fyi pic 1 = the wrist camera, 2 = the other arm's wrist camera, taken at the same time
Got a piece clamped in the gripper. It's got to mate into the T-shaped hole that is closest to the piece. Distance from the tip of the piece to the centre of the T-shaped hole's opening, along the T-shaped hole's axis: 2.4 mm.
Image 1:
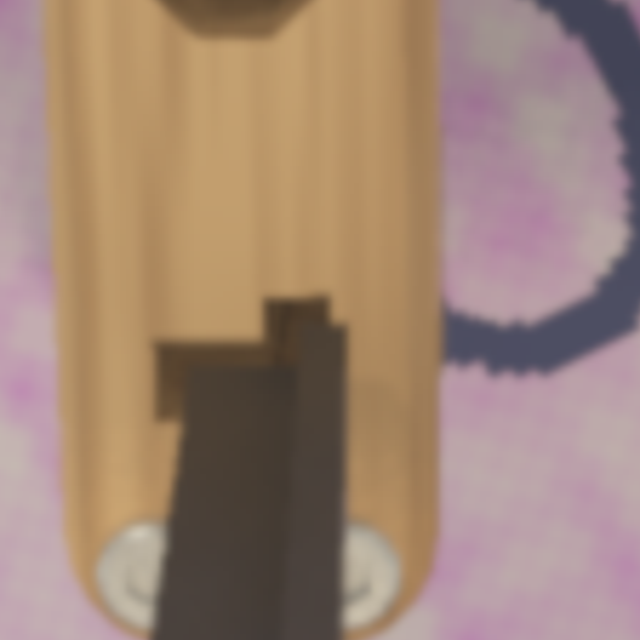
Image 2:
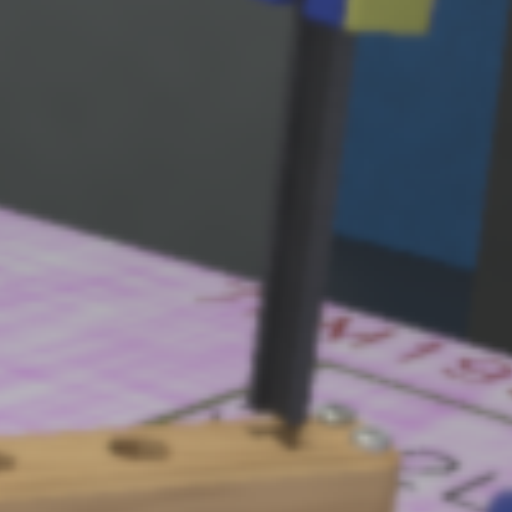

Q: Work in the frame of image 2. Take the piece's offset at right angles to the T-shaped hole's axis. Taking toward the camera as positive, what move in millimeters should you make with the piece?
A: 1.2 mm
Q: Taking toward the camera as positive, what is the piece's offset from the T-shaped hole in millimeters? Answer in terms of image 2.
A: -1.2 mm
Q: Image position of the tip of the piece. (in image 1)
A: x=269, y=394
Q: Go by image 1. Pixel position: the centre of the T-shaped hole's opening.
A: x=243, y=381
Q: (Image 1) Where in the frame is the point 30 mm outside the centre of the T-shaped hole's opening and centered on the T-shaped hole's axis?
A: x=206, y=589
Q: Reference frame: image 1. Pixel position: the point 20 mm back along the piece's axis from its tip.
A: x=257, y=540
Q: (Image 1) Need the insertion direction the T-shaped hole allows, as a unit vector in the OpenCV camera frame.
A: [0.02, -0.31, 0.95]
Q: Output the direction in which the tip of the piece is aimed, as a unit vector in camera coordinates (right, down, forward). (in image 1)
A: [0.00, -0.34, 0.94]
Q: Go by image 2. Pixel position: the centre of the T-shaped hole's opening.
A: x=287, y=437
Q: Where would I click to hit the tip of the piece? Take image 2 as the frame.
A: x=284, y=417
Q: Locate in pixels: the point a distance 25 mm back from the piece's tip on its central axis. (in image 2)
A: x=305, y=242
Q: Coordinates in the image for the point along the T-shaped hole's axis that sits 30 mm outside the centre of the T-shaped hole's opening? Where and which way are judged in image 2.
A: x=310, y=228
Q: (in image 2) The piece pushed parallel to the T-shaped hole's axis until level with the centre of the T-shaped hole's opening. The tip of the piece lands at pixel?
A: x=282, y=434
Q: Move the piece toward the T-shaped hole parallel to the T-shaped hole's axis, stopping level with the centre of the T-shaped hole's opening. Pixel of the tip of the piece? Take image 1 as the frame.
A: x=271, y=379
